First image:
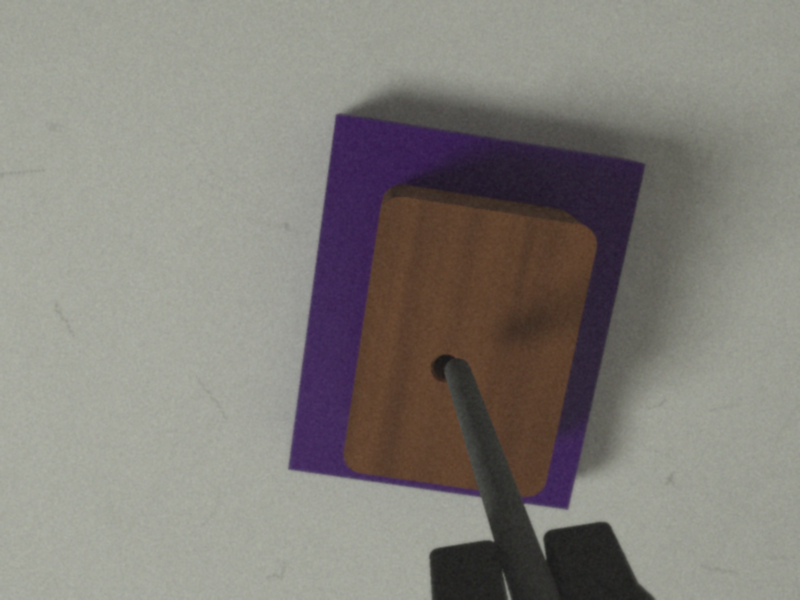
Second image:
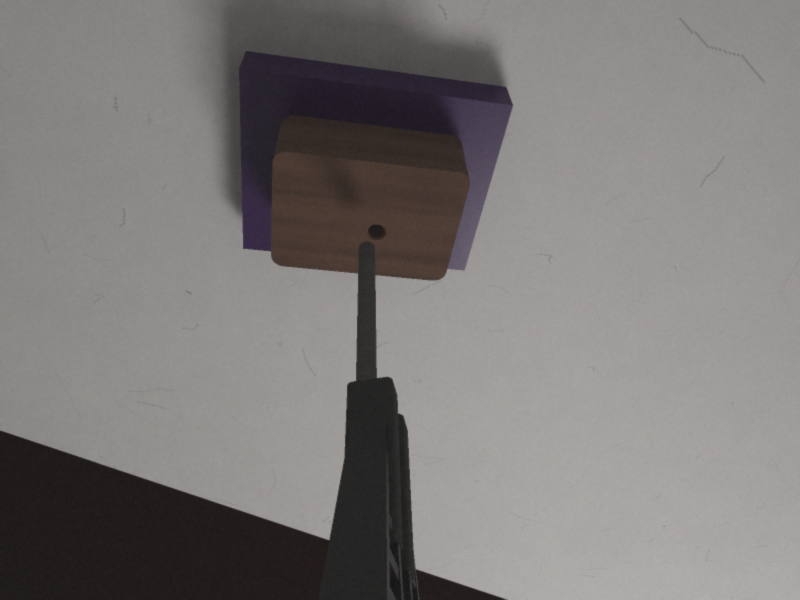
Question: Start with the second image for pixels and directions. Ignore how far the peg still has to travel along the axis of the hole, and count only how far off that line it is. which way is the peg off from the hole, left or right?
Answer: left
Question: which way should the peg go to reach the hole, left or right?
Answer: right
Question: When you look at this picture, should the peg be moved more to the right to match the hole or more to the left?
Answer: right
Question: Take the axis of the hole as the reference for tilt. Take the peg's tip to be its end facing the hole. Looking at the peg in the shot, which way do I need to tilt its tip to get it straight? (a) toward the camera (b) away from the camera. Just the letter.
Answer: a
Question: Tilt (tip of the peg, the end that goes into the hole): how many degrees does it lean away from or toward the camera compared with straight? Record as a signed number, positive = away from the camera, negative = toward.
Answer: 3°
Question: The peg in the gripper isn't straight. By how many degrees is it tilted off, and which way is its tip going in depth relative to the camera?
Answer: 3°, tip away from the camera
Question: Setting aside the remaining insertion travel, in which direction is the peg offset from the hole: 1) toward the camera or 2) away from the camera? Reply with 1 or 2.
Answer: 1
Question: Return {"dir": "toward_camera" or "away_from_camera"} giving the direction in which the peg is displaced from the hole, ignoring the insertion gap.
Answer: {"dir": "toward_camera"}
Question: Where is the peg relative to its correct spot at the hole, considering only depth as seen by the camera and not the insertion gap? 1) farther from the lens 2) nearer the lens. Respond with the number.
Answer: 2
